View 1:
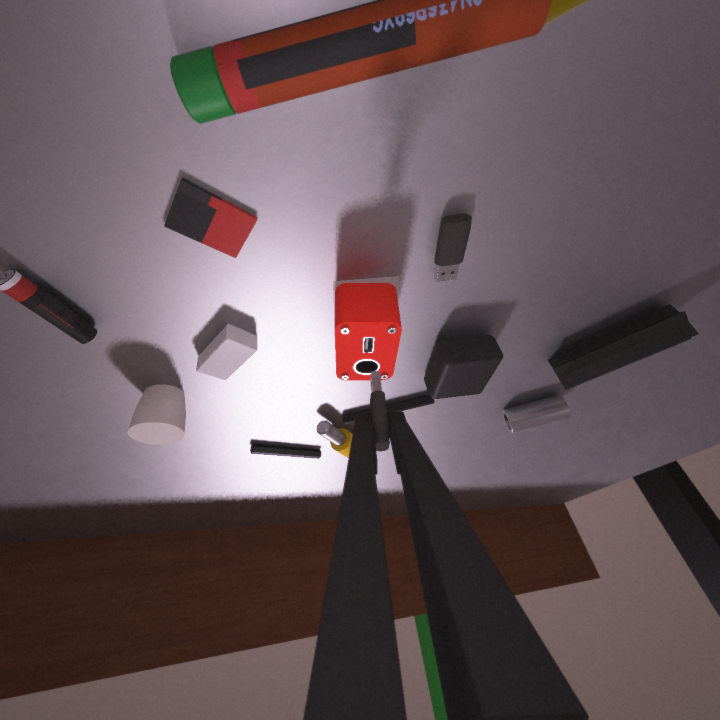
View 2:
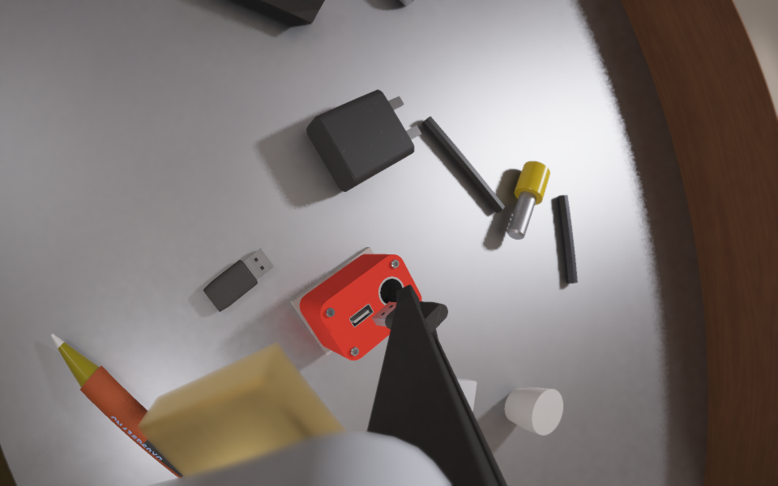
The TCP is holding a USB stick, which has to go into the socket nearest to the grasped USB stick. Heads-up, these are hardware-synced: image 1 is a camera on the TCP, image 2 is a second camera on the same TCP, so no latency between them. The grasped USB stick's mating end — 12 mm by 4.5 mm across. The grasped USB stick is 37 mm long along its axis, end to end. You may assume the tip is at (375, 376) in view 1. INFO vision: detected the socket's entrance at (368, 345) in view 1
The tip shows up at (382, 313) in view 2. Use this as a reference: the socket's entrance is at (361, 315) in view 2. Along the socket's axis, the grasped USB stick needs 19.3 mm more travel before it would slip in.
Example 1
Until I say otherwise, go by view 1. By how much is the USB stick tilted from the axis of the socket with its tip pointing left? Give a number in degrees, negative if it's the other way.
1.7
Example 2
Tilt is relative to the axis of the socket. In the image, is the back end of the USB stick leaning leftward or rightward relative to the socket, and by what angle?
Rightward, 1.7°
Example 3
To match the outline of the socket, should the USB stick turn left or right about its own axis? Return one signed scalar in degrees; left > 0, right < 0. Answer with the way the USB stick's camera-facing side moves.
-2.0
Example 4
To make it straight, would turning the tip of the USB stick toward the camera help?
No
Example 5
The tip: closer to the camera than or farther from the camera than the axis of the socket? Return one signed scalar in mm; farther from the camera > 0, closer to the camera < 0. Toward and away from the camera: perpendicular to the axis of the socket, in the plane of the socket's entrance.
3
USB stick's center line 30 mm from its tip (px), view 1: (380, 431)
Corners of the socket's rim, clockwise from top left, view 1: (364, 337), (373, 337), (372, 352), (363, 352)
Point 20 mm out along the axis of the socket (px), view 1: (370, 375)
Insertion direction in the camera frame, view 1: [-0.03, -0.80, 0.60]
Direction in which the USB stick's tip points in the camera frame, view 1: [-0.06, -0.84, 0.54]
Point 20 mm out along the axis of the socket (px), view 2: (382, 321)
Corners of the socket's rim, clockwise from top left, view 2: (349, 318), (368, 304), (373, 312), (354, 326)
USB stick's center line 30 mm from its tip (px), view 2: (423, 317)
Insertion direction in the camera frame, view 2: [-0.52, 0.02, 0.85]
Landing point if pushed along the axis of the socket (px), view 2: (362, 308)
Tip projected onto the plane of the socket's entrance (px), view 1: (372, 347)
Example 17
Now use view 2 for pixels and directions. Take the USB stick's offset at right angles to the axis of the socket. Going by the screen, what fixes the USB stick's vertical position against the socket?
Bring it lower
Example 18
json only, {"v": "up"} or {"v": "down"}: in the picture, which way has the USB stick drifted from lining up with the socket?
{"v": "up"}
